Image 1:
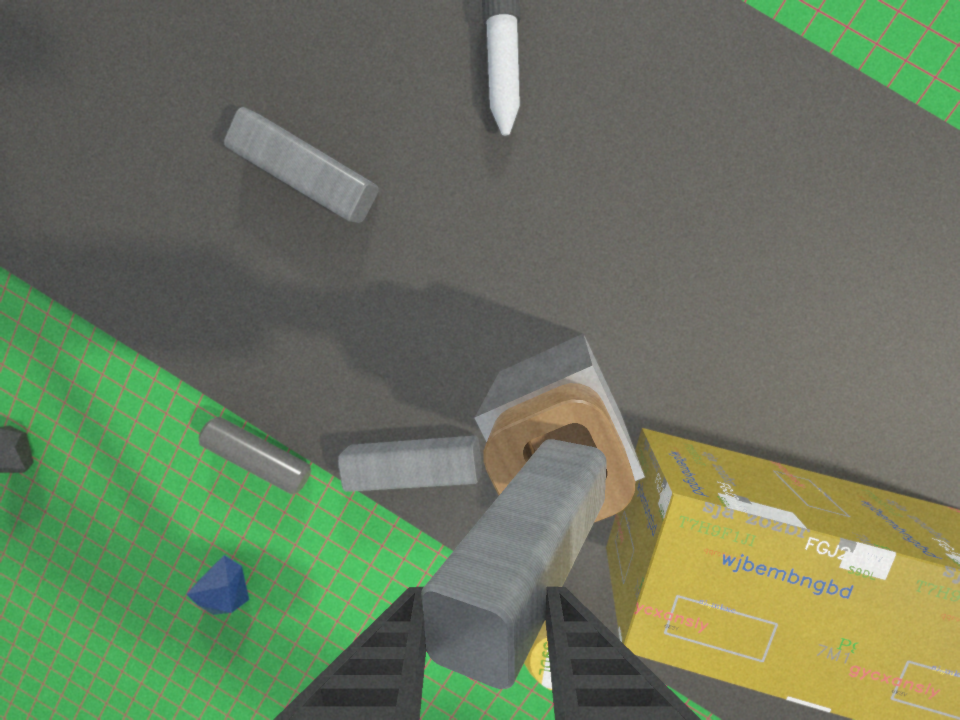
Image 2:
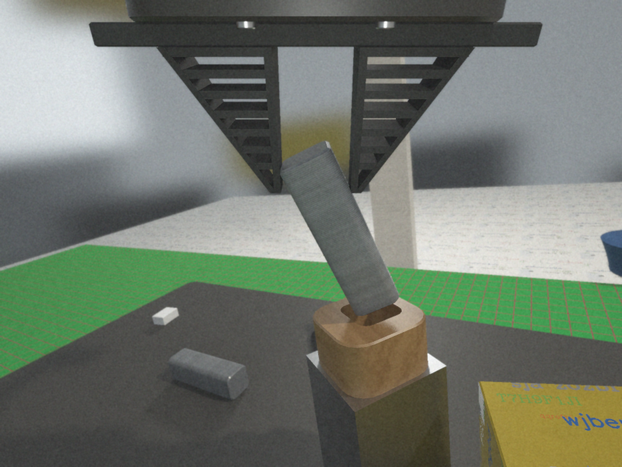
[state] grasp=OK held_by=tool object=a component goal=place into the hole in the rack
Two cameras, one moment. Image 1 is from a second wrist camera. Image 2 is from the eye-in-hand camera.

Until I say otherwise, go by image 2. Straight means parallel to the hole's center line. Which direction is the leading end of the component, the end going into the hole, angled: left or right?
right

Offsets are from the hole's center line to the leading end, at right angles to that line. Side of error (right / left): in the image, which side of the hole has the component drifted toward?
Right

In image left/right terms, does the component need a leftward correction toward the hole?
Yes

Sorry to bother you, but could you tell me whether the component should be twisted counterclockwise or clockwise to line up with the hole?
Counterclockwise

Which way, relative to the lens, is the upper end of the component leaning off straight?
Toward the lens

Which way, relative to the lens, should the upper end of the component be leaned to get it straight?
Away from the lens

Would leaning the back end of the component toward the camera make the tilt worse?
Yes
